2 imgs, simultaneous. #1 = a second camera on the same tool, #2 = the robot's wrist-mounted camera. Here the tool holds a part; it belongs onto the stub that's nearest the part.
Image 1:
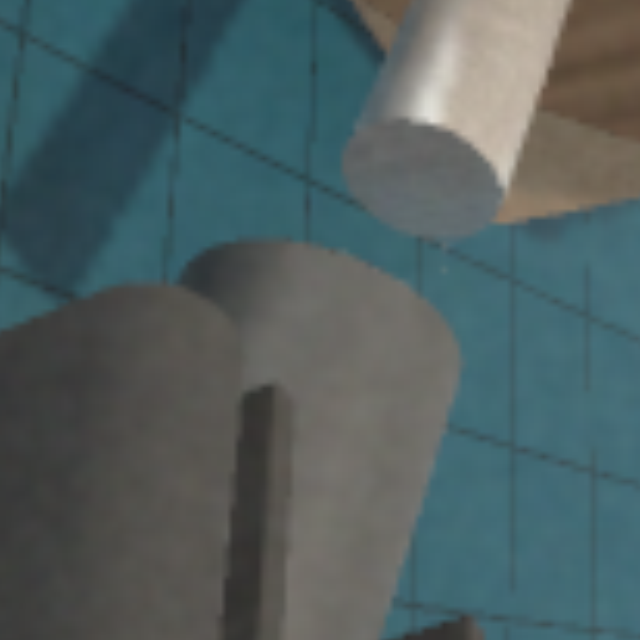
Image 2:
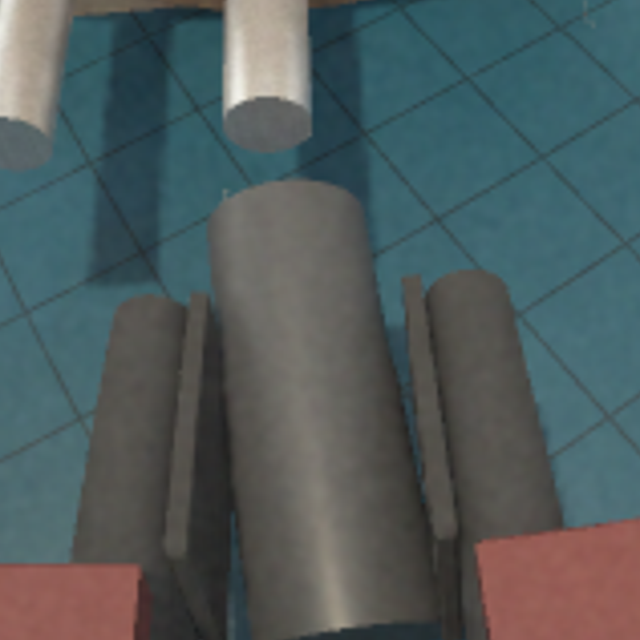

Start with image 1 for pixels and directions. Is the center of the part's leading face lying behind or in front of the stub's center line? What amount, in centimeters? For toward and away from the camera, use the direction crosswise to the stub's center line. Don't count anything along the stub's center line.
behind, 0.45 cm

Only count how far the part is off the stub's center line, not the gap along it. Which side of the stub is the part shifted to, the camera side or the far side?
The far side, 4.5 mm.

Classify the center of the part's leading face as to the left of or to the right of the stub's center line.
left

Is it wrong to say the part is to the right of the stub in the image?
Yes

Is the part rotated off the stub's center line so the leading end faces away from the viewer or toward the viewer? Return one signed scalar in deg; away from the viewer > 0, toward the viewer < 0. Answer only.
-4
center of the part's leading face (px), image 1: [318, 330]
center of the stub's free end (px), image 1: [421, 181]
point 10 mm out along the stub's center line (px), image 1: [378, 289]
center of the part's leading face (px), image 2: [285, 223]
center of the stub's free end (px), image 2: [267, 125]
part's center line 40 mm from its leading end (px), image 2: [334, 540]
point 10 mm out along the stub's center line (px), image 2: [268, 191]
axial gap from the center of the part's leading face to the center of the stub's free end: 1.15 cm
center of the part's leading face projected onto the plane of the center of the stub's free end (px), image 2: [283, 148]
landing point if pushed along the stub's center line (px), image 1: [370, 207]

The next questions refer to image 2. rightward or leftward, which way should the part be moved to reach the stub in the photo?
leftward

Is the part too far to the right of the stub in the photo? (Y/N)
Y

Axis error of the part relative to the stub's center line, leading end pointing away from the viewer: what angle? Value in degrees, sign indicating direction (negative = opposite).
-1

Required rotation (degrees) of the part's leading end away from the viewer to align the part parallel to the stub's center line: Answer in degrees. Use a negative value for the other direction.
1
